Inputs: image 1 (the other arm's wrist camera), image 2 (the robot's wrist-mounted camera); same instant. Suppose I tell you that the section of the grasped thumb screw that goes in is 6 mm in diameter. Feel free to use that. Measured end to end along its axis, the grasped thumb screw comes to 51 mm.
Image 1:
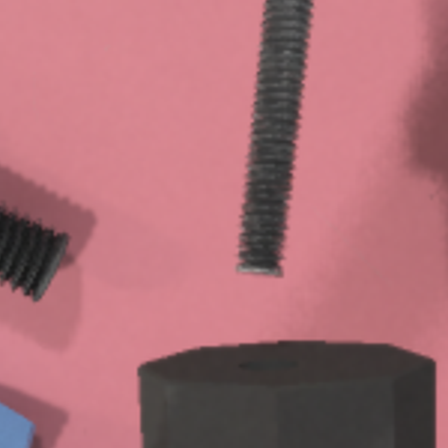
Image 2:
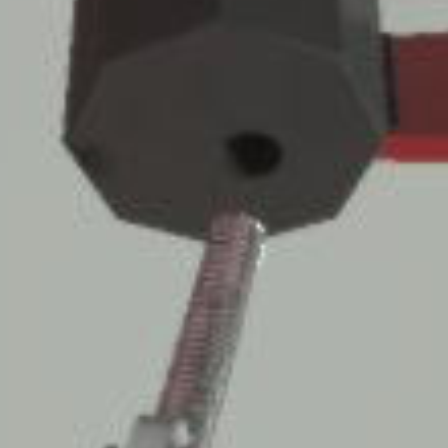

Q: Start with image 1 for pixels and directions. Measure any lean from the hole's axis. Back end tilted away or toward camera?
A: away
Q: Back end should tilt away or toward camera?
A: toward
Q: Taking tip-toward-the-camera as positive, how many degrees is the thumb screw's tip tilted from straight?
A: 9.4 degrees
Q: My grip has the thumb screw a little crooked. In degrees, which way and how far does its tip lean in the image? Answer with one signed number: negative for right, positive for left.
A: 8.5°
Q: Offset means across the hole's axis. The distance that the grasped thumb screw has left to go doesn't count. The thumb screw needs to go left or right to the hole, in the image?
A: Right
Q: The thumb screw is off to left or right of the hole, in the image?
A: Left
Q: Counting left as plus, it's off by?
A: 0.9 mm
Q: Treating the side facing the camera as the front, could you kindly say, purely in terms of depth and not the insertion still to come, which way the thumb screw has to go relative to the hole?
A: Toward the front
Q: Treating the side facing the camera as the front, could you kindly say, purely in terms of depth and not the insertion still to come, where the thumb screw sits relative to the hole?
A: Behind it
